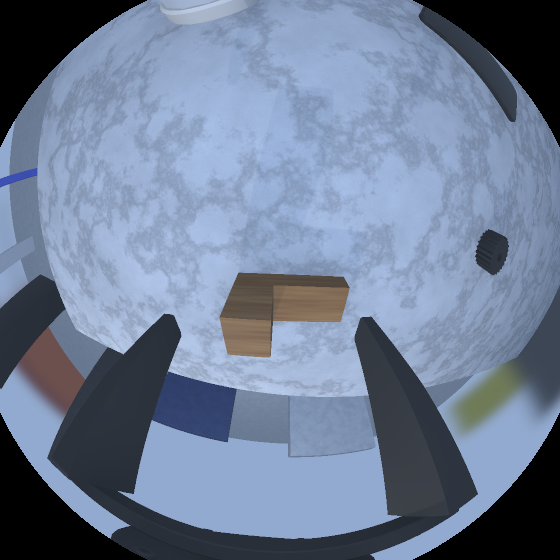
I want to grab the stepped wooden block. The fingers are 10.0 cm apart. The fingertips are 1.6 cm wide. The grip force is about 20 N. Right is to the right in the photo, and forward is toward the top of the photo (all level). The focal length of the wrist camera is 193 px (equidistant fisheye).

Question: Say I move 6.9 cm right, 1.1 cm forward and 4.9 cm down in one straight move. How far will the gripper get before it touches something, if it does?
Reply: About 3.1 cm

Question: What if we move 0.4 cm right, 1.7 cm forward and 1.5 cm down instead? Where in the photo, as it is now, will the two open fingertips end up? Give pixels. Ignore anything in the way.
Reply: [186, 285] and [363, 286]

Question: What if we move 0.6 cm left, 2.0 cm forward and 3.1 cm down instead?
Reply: [182, 269] and [340, 269]

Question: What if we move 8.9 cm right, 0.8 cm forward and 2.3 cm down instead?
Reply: [330, 293] and [446, 290]

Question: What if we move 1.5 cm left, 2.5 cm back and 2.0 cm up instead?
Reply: [159, 372] and [328, 385]
